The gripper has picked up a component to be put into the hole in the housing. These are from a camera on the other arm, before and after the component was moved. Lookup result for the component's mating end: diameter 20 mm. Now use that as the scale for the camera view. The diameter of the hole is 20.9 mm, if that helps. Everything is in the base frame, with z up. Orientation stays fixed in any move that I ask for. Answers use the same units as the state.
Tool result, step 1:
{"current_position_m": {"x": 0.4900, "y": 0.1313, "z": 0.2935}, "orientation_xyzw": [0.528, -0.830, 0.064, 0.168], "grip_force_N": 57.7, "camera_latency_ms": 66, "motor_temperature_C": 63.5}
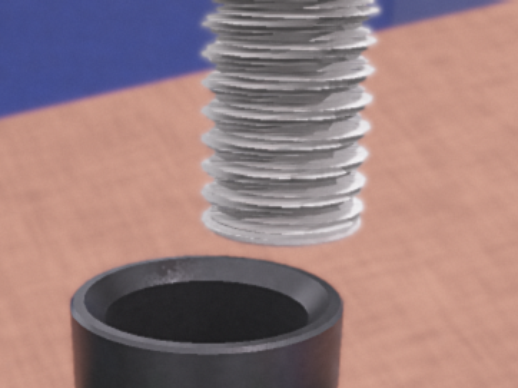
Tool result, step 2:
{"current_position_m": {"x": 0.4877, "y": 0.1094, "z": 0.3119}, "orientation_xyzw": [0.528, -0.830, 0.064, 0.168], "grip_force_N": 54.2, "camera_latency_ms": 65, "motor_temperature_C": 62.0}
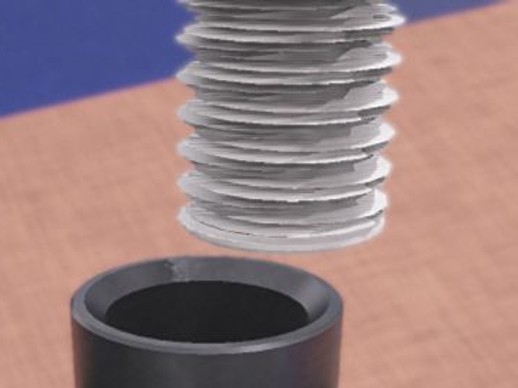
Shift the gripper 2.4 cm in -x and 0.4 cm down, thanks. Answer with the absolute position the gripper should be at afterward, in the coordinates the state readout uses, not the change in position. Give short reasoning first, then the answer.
Now at {"x": 0.4877, "y": 0.1094, "z": 0.3119}
Move by {"x": -0.0240, "y": 0.0000, "z": -0.0040}
x: 0.4877 - 0.0240 = 0.4637
y: 0.1094 + 0.0000 = 0.1094
z: 0.3119 - 0.0040 = 0.3079
Answer: {"x": 0.4637, "y": 0.1094, "z": 0.3079}
